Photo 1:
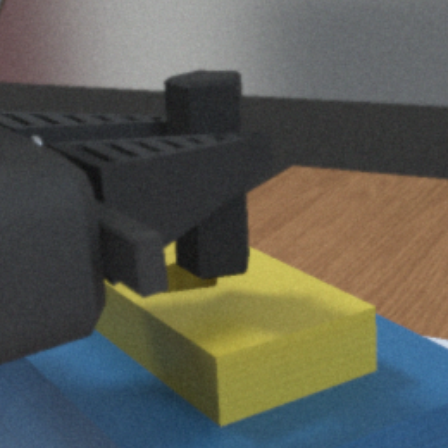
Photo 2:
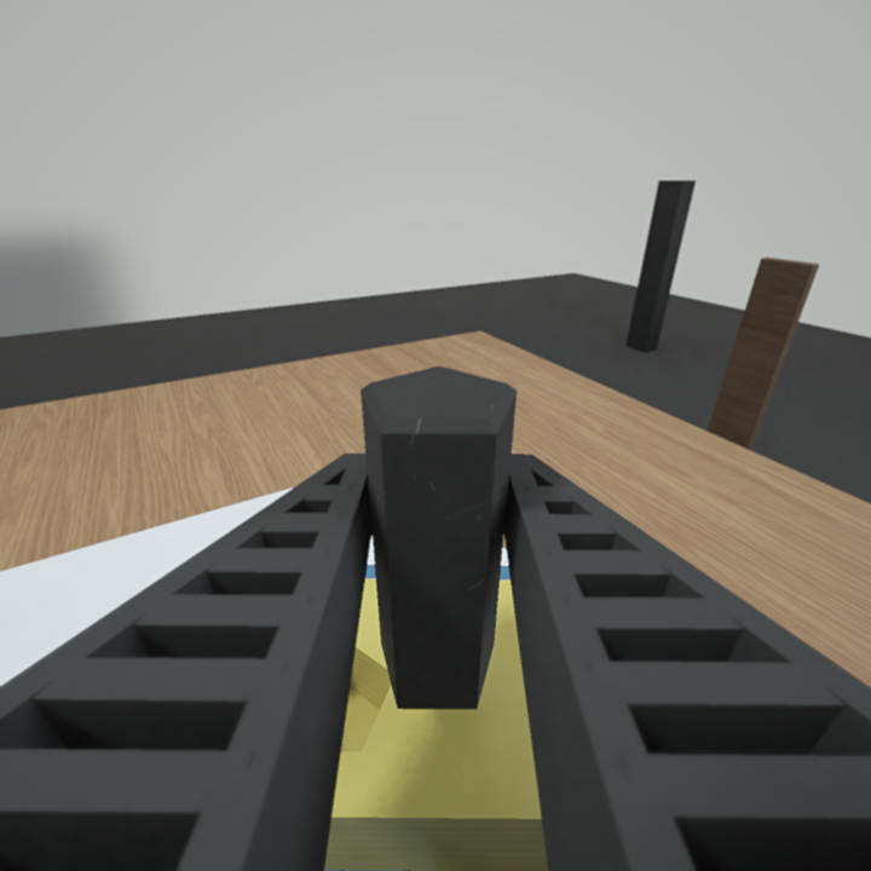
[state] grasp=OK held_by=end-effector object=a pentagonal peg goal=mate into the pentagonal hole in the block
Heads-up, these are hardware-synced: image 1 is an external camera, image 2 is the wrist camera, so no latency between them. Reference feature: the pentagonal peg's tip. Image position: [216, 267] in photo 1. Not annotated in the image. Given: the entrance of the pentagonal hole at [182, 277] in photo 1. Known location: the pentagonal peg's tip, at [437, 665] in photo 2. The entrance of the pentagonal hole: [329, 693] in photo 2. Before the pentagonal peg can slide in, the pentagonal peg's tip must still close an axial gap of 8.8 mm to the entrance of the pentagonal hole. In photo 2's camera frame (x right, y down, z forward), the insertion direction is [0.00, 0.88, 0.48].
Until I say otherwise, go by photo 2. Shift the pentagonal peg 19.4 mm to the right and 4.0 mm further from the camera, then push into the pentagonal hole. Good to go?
No. That move goes the wrong way. Shift the pentagonal peg 19.4 mm to the left and 4.0 mm further from the camera. Then slide it straight in.
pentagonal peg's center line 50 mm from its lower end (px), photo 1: [205, 80]
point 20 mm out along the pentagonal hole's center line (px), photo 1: [178, 209]
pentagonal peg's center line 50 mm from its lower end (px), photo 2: [438, 401]
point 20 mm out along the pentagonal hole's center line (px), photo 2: [316, 617]
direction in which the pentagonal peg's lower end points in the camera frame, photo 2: [0.00, 0.88, 0.48]
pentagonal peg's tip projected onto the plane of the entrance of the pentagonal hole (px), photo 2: [437, 696]
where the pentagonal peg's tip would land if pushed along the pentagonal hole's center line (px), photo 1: [218, 298]
